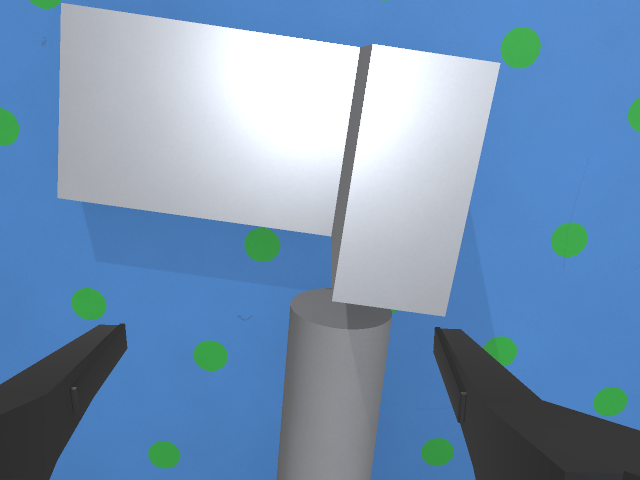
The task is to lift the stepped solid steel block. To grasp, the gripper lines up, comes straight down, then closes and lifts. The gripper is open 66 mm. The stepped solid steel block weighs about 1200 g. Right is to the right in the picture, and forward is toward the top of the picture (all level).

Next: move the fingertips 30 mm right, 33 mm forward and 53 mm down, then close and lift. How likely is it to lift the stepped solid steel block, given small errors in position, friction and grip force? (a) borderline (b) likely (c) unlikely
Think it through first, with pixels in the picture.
Open fingertips: (282, 147) and (517, 149)
Their height above the table: 18 mm
Way in: clear.
The fingers overlap it by 48 mm from their tips.
Width at the pads: 25 mm
Once gripped, the pads press on it about 5° from head-on.
Weight: about 1200 g
Center of mass: (308, 144), 23 mm horizontally from the middle of where it's gripped
The pads can hold that.
Answer: b

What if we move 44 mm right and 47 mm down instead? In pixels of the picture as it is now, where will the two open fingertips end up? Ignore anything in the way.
(329, 265) and (560, 268)
